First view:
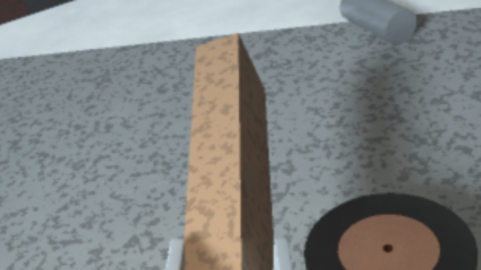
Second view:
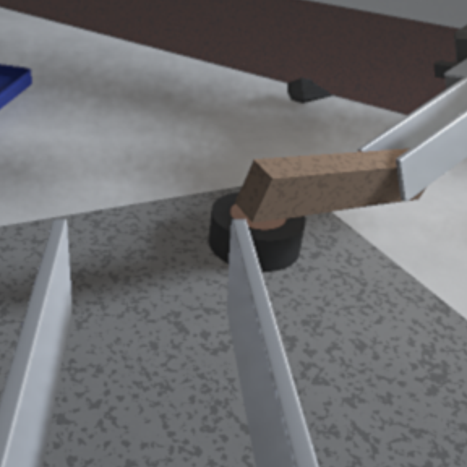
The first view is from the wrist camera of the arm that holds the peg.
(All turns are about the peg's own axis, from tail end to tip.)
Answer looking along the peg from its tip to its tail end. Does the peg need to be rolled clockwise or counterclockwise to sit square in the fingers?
counterclockwise
